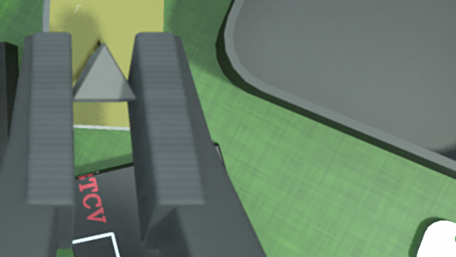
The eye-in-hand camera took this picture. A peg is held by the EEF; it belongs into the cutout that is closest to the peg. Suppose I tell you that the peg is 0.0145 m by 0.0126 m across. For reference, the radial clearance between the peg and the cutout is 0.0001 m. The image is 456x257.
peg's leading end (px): x=91, y=86
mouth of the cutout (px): x=98, y=66

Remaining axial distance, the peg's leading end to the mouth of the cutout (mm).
Unclear from nearly end-on: probably 18 to 35 mm. A side view would settle it.
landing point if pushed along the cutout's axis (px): x=87, y=87
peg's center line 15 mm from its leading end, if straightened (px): x=95, y=85

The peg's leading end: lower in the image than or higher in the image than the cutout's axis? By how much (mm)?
6.6 mm lower

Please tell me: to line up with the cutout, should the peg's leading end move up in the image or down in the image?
up

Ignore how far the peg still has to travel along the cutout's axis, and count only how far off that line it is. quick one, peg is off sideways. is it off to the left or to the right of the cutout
to the left

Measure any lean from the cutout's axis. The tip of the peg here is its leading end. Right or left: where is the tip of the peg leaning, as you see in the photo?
left

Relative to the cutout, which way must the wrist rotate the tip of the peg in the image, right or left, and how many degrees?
Right, 2 degrees

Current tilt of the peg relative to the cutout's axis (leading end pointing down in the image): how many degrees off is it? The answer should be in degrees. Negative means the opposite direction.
+2

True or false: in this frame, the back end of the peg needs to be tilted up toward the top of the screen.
False

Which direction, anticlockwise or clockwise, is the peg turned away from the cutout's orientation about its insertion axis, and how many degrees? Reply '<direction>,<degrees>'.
anticlockwise,3

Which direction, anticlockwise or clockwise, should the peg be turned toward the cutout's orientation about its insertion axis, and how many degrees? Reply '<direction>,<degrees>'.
clockwise,3
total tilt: 3°
